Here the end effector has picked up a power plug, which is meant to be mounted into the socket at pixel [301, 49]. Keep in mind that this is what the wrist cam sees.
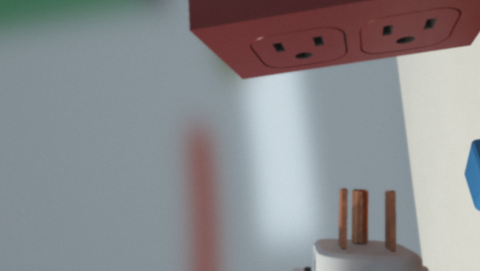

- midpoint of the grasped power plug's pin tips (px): (363,189)
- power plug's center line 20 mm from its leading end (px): (363,264)
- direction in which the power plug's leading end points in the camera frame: [0.04, -0.97, 0.22]
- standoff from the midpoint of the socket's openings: 46.4 mm
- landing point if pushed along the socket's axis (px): (342,38)

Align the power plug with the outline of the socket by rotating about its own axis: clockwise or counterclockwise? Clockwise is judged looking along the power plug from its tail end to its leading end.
counterclockwise

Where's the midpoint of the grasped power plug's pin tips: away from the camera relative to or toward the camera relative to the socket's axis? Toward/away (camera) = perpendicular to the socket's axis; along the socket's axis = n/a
toward

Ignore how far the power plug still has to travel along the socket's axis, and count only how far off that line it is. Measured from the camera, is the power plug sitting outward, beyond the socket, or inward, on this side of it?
Inward

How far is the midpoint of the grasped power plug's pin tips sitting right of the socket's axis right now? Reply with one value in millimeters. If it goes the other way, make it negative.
13.5

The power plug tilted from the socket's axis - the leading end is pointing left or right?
right

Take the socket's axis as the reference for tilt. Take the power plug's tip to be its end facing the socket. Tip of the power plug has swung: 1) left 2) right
2
